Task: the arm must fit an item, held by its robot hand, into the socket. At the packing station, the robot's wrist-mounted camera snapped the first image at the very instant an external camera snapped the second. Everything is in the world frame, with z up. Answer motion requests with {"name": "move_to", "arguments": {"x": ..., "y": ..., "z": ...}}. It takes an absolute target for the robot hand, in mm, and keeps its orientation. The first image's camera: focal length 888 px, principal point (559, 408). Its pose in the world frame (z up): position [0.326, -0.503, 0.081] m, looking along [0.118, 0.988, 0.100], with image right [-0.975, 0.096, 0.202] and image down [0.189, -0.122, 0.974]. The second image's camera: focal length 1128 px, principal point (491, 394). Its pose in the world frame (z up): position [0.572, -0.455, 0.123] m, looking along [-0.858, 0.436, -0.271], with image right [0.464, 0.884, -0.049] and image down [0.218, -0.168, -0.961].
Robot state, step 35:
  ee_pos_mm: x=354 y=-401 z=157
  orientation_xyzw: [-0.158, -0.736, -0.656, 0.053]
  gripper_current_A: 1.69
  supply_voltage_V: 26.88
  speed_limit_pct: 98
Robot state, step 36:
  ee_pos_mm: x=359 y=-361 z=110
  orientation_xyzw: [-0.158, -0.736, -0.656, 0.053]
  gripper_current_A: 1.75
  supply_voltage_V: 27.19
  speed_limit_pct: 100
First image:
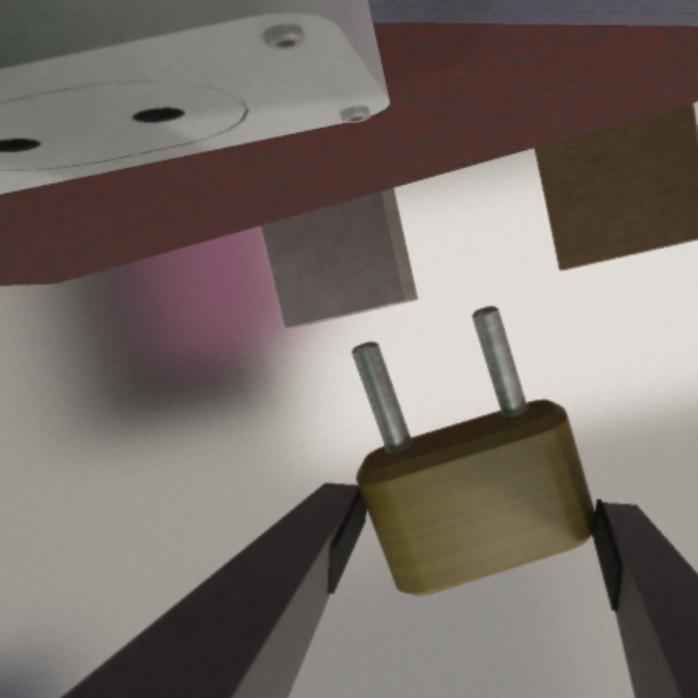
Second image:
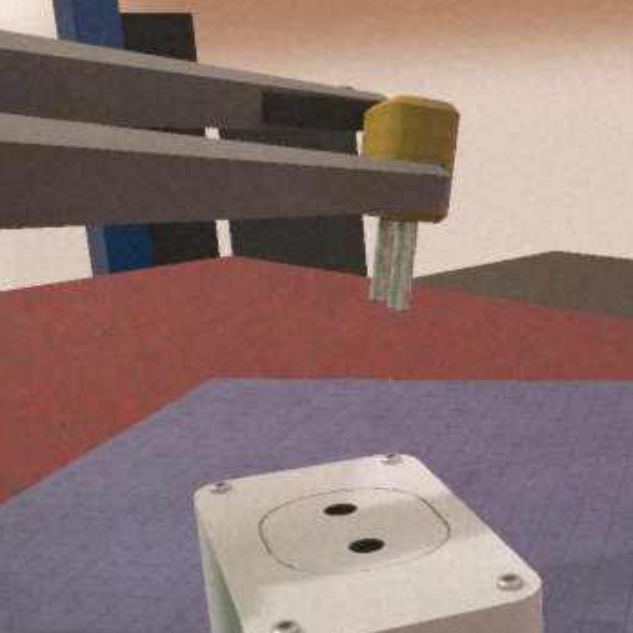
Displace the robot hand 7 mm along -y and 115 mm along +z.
{"name": "move_to", "arguments": {"x": 359, "y": -368, "z": 225}}

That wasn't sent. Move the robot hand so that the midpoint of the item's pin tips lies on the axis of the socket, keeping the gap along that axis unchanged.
{"name": "move_to", "arguments": {"x": 391, "y": -384, "z": 110}}

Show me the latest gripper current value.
1.75 A
